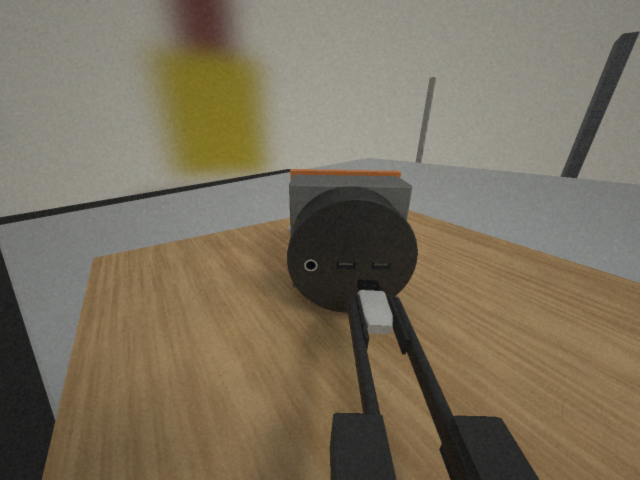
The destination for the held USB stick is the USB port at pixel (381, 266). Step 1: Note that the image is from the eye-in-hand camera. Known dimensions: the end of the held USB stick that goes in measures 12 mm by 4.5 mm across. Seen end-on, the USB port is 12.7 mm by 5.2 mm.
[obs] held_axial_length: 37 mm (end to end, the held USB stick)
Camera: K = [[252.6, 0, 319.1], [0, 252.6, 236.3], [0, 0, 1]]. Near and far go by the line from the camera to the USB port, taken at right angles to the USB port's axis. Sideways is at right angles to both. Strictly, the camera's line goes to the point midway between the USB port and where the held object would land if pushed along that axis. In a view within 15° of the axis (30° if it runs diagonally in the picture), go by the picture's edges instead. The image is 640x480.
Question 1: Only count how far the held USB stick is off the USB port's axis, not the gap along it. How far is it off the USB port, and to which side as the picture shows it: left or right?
11.5 mm to the left
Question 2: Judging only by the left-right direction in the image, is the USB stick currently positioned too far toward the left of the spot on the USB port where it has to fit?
Yes
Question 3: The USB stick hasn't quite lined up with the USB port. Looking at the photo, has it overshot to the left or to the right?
It has overshot to the left.
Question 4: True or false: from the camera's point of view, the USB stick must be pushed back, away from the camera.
True
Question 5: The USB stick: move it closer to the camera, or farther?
Farther
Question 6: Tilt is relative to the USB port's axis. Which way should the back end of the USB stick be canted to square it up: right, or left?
It should be canted right.
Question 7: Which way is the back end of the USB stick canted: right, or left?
It's canted left.
